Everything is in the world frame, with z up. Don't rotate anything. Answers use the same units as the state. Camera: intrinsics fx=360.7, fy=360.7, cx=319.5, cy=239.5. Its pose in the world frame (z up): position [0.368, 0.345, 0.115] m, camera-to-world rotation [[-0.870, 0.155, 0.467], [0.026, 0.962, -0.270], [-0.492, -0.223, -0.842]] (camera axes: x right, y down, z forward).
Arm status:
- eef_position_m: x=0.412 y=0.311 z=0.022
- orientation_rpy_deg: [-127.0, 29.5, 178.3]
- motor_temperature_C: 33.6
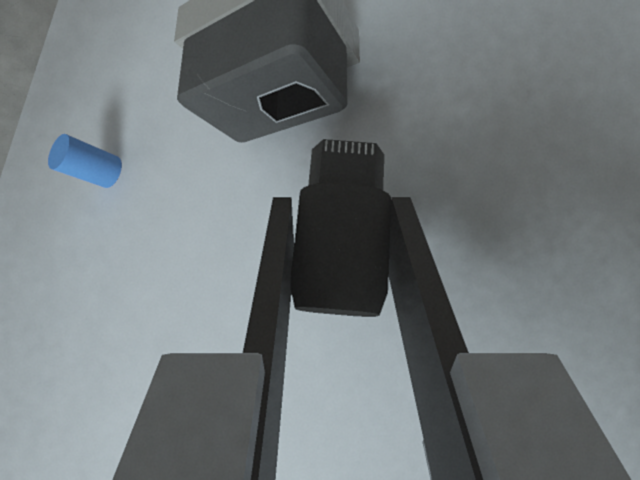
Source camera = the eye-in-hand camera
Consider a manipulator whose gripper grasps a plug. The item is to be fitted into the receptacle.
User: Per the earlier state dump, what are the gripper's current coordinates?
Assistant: x=0.412 y=0.311 z=0.022

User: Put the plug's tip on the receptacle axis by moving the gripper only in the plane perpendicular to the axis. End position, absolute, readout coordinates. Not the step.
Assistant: x=0.435 y=0.310 z=0.021
